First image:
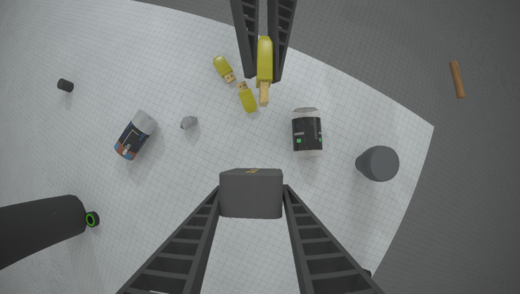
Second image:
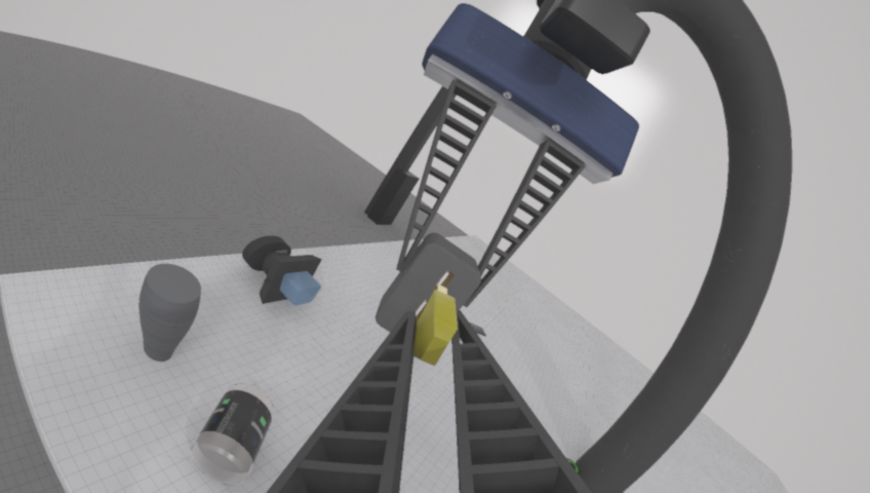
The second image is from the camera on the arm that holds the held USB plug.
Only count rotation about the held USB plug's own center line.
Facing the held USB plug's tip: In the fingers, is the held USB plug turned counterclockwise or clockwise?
Counterclockwise
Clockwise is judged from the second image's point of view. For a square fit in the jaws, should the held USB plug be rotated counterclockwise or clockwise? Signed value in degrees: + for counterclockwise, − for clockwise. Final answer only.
28
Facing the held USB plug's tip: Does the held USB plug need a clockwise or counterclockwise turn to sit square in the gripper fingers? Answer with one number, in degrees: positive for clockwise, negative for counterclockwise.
28
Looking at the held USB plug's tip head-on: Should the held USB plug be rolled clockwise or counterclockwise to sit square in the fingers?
Clockwise
